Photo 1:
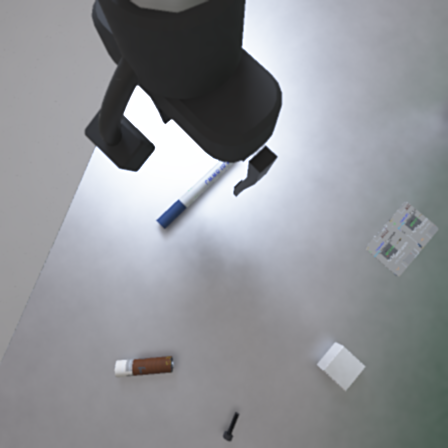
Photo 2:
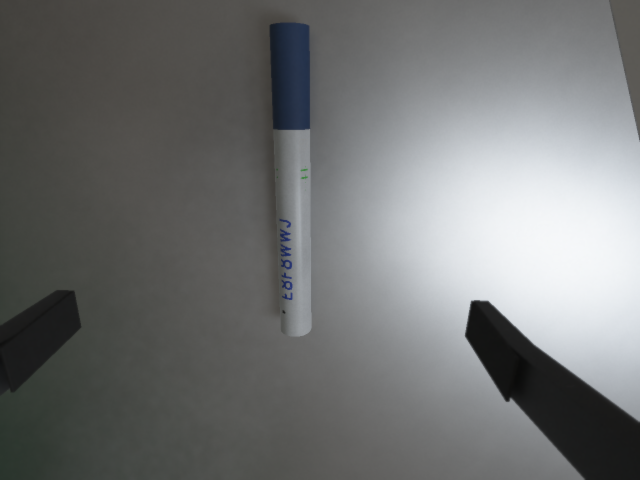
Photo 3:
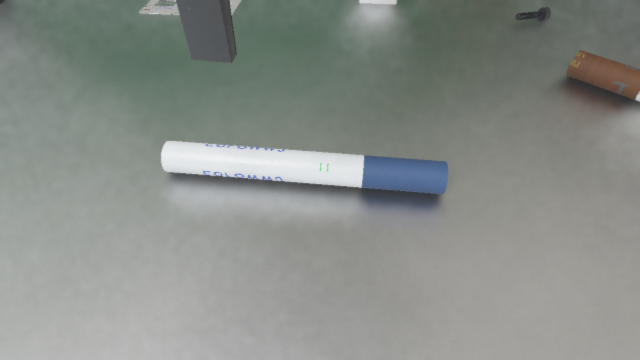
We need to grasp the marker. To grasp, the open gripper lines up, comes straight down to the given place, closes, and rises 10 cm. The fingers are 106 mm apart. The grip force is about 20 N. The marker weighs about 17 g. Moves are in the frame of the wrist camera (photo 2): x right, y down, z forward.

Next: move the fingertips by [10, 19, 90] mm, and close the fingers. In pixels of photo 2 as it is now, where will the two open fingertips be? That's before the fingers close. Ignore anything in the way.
[208, 316] and [420, 321]

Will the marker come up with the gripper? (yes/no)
no

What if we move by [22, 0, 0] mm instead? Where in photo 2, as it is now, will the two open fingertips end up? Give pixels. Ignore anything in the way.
[160, 309] and [548, 318]

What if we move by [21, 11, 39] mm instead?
[200, 321] and [486, 327]

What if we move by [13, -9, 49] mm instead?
[185, 265] and [454, 272]

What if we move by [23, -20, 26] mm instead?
[193, 236] and [506, 245]
